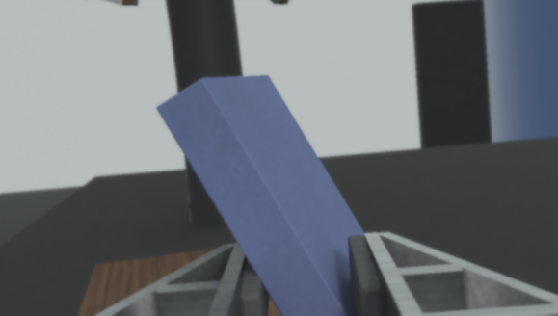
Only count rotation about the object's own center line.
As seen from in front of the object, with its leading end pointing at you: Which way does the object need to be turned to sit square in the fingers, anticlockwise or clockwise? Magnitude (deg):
27.3 deg anticlockwise
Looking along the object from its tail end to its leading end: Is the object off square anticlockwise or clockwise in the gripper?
Anticlockwise
